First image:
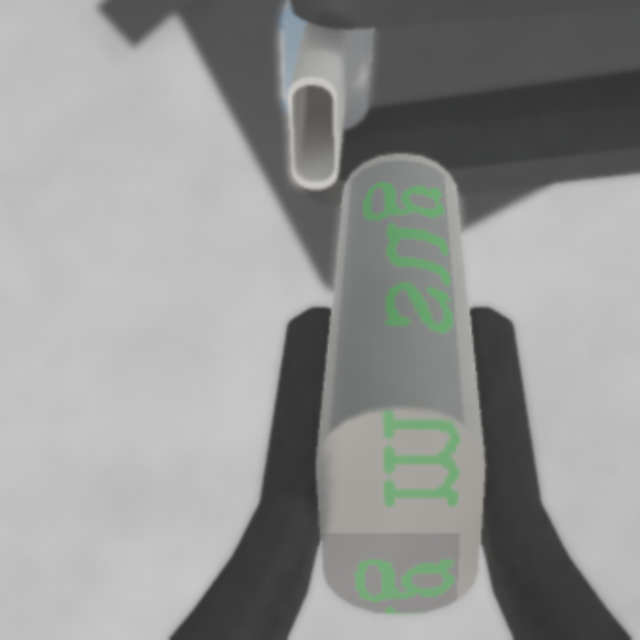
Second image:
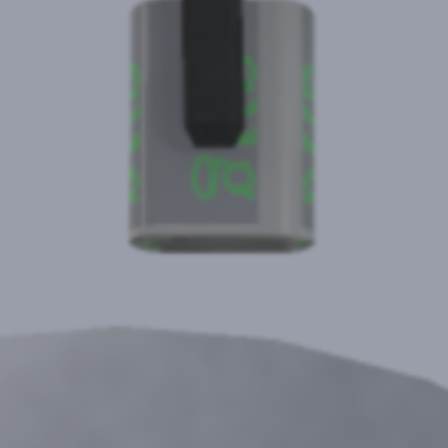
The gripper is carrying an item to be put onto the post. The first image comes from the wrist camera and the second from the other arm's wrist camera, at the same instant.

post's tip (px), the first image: [313, 134]
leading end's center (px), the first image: [400, 241]
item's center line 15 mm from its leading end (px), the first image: [400, 358]
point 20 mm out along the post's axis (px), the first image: [295, 244]
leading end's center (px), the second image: [221, 245]
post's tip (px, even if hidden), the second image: [223, 407]
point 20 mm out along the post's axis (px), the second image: [224, 257]
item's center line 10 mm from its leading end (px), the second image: [222, 166]
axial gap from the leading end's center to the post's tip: 19.5 mm
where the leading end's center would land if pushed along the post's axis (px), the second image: [221, 401]
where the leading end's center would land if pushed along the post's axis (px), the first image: [400, 135]

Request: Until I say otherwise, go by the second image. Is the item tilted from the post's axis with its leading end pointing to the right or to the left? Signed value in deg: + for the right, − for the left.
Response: 0
